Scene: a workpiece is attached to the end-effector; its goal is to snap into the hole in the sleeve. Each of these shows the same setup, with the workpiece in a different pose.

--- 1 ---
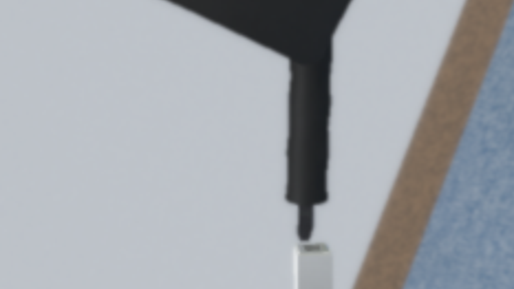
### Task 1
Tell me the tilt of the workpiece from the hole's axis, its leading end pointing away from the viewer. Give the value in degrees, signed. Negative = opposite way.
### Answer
+5
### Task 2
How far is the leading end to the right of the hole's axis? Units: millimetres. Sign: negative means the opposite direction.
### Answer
-1.1
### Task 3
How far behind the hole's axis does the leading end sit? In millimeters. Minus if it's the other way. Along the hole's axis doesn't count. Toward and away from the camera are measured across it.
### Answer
0.0

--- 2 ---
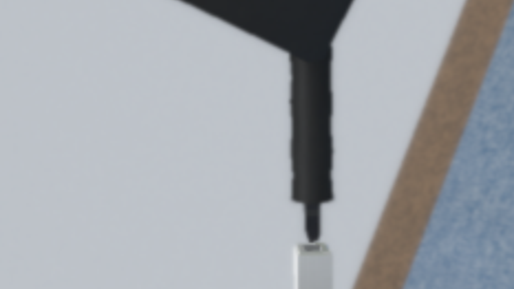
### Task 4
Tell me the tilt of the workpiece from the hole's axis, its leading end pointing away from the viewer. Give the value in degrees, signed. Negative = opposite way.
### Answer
0
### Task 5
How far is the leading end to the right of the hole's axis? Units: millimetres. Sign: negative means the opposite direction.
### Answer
0.0
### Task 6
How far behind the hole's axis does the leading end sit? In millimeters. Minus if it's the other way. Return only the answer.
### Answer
0.0

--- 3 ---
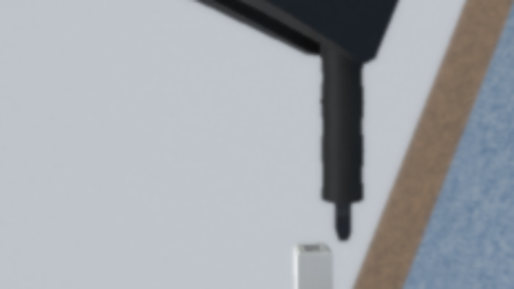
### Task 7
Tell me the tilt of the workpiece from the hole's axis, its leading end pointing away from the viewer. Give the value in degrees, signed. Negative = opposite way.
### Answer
+3
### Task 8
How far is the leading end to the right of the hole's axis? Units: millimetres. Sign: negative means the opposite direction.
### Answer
+4.4
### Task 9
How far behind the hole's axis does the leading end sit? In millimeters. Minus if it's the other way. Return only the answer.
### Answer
+0.2

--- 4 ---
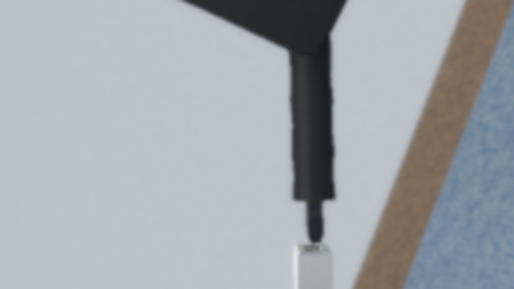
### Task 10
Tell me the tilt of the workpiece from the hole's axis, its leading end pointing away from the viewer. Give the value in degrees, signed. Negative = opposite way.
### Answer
-6
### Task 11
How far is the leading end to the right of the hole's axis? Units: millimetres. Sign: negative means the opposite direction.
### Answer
+0.4
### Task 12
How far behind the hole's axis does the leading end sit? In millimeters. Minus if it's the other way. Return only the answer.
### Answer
-3.3

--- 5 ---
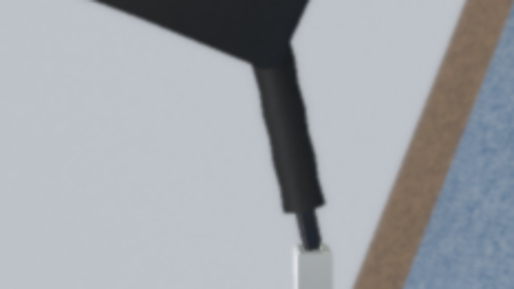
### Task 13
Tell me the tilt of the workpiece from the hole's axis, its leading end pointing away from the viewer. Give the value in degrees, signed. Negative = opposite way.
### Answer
-1
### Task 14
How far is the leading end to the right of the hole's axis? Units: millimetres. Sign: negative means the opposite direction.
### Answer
0.0
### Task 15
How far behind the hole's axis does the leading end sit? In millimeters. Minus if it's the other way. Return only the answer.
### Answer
-1.8

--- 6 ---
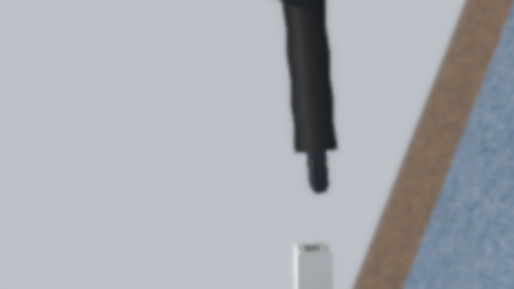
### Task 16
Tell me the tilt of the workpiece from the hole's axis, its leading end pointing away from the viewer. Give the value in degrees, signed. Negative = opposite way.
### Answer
-4
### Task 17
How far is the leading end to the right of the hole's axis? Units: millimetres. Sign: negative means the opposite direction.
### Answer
+1.1
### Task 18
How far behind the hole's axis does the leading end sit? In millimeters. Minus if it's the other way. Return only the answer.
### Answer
-1.8

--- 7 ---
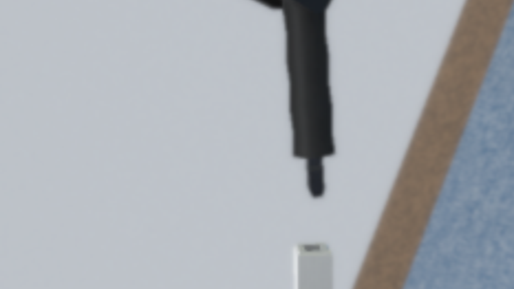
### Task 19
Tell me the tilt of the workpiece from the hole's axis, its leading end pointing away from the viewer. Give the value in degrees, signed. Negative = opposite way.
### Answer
-1
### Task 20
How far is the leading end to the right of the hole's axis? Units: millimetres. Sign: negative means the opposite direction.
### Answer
+0.6
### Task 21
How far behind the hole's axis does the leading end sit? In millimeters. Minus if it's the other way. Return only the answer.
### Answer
-1.0

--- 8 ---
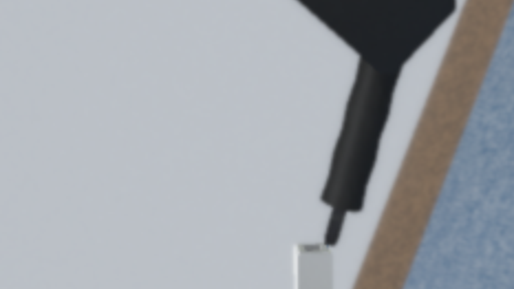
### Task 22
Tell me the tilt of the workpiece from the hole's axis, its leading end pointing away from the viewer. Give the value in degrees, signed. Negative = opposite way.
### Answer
+4
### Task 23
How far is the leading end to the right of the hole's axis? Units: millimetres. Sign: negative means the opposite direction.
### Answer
+2.5
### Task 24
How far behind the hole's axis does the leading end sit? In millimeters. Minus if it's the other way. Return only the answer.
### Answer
-3.2
